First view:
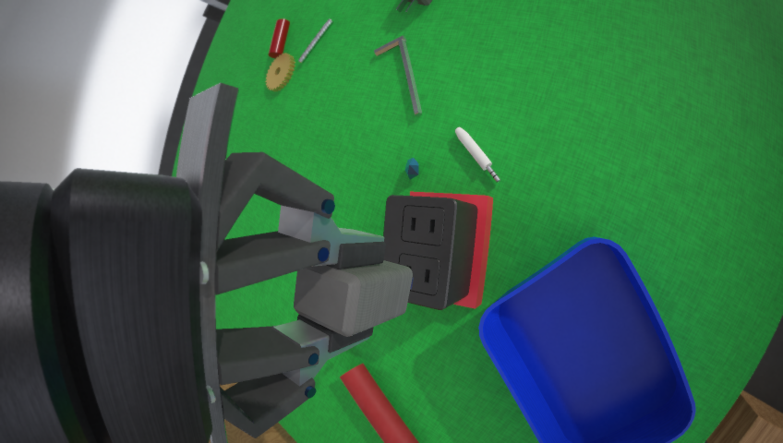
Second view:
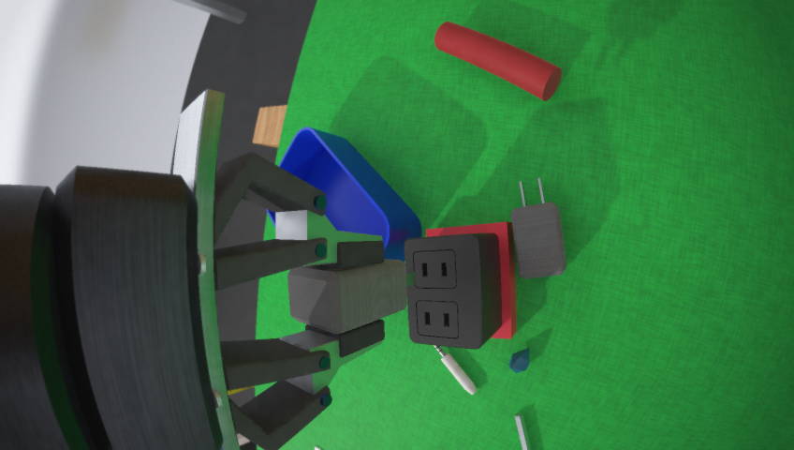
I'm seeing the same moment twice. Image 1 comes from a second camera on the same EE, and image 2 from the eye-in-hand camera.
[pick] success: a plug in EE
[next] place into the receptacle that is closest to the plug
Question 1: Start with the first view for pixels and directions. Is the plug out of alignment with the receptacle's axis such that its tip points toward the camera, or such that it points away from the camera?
away
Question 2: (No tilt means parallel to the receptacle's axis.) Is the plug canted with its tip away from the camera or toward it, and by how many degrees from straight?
Tip away from the camera, 3°
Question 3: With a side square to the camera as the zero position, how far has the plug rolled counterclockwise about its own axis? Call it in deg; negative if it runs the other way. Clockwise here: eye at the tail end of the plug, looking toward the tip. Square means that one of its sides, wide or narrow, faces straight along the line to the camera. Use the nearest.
-26
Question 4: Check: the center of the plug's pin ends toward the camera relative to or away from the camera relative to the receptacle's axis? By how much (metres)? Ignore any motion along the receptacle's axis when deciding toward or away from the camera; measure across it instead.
0.0038 m toward
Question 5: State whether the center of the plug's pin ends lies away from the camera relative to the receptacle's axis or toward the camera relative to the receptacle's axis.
toward
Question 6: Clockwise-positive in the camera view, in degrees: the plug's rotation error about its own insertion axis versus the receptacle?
4°
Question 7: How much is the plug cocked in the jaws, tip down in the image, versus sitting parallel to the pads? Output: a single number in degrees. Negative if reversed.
2
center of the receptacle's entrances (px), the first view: [417, 274]
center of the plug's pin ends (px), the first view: [401, 279]
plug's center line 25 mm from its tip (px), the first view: [375, 285]
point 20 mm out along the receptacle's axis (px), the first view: [400, 278]
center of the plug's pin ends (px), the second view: [404, 276]
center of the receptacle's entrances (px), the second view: [434, 269]
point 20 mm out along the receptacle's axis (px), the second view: [416, 273]
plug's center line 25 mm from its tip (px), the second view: [373, 284]
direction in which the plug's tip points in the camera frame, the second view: [0.61, -0.03, 0.79]
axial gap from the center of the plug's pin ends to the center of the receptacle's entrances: 0.0257 m
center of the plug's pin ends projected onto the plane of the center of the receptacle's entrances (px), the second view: [428, 271]
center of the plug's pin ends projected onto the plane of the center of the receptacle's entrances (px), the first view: [423, 274]
